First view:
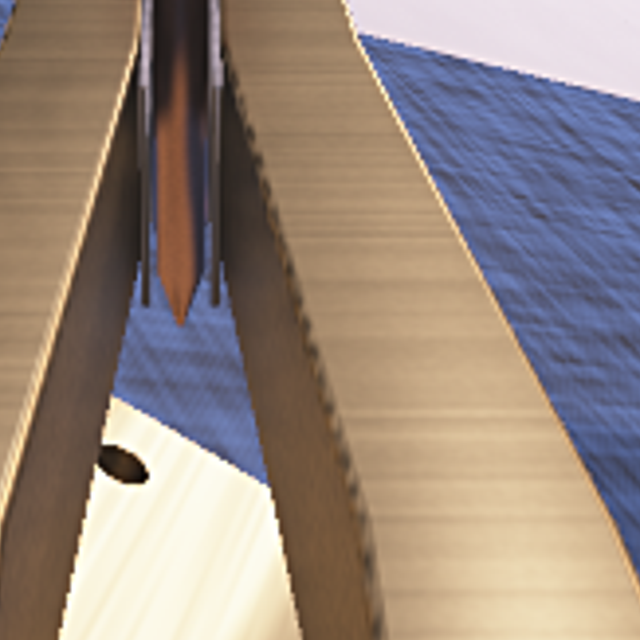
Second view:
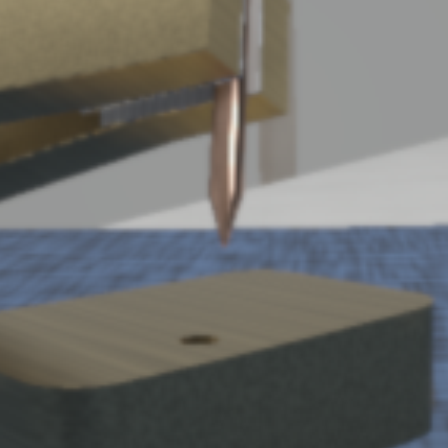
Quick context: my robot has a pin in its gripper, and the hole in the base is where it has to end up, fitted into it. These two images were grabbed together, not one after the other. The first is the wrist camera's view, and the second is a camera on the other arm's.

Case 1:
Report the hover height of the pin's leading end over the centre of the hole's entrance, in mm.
15.5

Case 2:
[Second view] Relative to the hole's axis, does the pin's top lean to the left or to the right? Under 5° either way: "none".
none

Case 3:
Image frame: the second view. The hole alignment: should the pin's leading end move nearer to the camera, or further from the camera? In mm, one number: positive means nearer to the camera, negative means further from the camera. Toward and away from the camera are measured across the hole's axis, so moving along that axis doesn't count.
-2.6

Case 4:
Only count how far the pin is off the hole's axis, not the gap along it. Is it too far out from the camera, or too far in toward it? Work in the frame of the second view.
Too far in toward the camera, 2.6 mm.

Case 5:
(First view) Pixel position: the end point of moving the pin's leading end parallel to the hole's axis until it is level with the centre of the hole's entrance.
(121, 437)

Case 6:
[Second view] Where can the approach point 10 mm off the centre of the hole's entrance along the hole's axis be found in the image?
(197, 278)

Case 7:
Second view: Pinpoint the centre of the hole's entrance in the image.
(199, 340)

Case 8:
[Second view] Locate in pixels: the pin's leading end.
(224, 245)

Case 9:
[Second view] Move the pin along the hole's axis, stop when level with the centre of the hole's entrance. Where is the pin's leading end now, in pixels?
(226, 343)

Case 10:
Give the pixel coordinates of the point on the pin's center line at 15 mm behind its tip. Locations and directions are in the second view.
(227, 155)

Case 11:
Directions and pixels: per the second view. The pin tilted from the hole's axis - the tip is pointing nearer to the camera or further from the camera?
nearer

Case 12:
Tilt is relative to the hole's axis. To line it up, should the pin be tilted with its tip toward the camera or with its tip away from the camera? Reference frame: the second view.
Tilt it 27° with its tip away from the camera.

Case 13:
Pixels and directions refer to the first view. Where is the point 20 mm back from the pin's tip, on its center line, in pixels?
(180, 173)

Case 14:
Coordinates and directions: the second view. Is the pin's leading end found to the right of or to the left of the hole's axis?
right

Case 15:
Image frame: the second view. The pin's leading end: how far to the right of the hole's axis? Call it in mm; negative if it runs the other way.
4.3

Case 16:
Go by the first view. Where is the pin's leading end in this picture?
(180, 323)

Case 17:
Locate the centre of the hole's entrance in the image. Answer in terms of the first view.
(121, 465)
